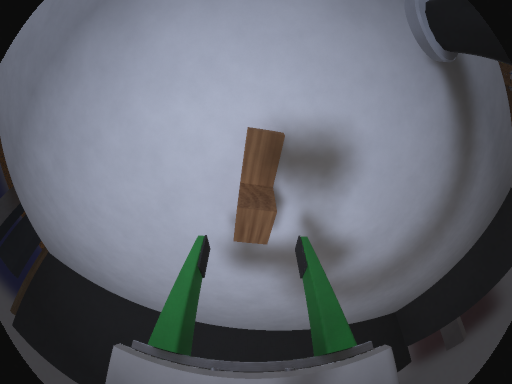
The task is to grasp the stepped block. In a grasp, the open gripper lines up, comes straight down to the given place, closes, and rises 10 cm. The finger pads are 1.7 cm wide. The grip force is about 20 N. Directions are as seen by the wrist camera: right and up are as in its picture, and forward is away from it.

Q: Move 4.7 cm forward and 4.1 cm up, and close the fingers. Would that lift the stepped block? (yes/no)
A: yes

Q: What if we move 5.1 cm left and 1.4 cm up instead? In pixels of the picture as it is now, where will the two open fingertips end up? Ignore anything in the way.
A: [152, 221] and [230, 225]
